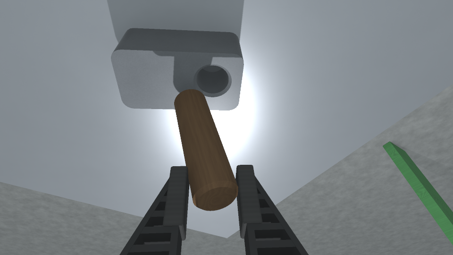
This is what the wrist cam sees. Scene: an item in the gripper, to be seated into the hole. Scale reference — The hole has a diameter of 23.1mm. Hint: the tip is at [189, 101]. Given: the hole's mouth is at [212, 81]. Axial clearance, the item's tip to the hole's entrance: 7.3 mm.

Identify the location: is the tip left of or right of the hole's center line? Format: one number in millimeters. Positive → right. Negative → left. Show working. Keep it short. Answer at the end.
Tip at [189, 101], hole at [212, 81]
Gap along the axis ≈ 7.3 mm
Pushed straight in, it lands at [190, 95]
Its miss has a component of 21.7 px left
Scale that way ≈ 1.39 px/mm
Offset = 21.7 / 1.39 = 15.6 mm
Answer: -15.6

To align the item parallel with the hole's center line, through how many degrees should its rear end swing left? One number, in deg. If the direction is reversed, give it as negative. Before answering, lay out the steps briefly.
Tip at [189, 101]
50 mm back along its center line: [203, 150]
If it were straight, that would be at [184, 154]
The difference has a component of 18.6 px right
At about 1.77 px/mm, that's 18.6 / 1.77 = 10.5 mm
Its rear end leans asin(10.5 / 50) = 12° that way, so its tip points left
Answer: 12

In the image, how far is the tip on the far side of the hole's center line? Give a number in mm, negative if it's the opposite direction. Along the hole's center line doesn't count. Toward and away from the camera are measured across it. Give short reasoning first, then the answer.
Tip at [189, 101], hole at [212, 81]
Gap along the axis ≈ 7.3 mm
Pushed straight in, it lands at [190, 95]
Its miss has a component of 15.0 px away from the camera
Scale that way ≈ 1.16 px/mm
Offset = 15.0 / 1.16 = 12.9 mm
Answer: 12.9

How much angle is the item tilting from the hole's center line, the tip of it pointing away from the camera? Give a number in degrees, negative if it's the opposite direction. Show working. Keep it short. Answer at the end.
If it were straight, the item would be seen about 37° from end-on
It's seen about 35° from end-on
Its rear end leans 37 - 35 = 2° towards the camera, so its tip points away from the camera
Answer: 2
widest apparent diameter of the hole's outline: 33 px
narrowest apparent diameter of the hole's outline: 28 px
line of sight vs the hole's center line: 32°
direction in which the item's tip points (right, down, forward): [-0.25, -0.63, 0.73]
